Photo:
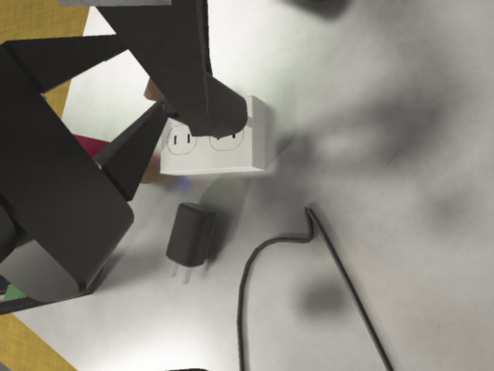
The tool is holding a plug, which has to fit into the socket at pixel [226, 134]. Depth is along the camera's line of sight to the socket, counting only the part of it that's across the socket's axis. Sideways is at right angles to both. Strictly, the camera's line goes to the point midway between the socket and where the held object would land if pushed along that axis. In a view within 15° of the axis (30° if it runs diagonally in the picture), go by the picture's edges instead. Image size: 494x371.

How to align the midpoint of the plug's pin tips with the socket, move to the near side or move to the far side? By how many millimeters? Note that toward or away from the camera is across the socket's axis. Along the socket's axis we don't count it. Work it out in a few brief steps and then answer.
Leading end at (242, 125), socket at (226, 134)
Gap along the axis ≈ 17.1 mm
Pushed straight in, it lands at (255, 131)
Its miss has a component of 26.1 px to the near side
Scale that way ≈ 1.24 px/mm
Offset = 26.1 / 1.24 = 21.0 mm
So: far side, 21.0 mm
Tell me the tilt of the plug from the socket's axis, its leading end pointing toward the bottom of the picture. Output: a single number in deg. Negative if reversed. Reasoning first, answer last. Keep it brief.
Leading end at (242, 125)
30 mm back along its center line: (214, 109)
If it were straight, that would be at (216, 113)
The difference has a component of 2.9 px toward the top of the picture
At about 1.82 px/mm, that's 2.9 / 1.82 = 1.6 mm
Its back end leans asin(1.6 / 30) = 3° that way, so its leading end points toward the bottom of the picture
So: 3
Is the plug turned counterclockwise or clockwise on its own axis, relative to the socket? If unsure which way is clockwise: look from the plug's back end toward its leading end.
counterclockwise
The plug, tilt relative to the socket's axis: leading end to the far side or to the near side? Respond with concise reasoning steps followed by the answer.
If it were straight, the plug would be seen about 32° from end-on
It's seen about 37° from end-on
Its back end leans 37 - 32 = 5° to the far side, so its leading end points to the near side
So: near side
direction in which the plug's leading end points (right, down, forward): [0.50, 0.16, 0.85]
